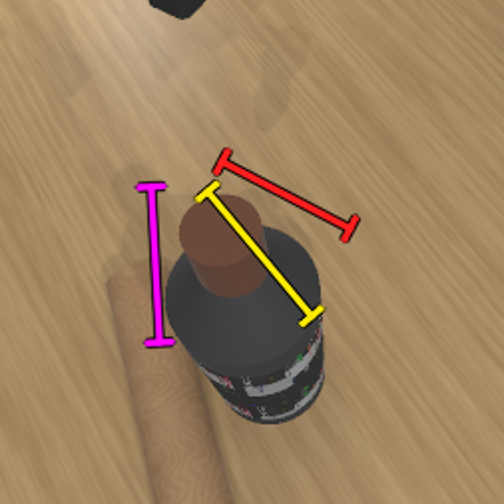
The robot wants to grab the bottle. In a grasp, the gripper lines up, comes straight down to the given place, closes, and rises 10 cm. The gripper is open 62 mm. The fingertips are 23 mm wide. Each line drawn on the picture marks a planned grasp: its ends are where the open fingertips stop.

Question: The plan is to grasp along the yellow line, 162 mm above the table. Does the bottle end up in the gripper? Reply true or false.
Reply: true
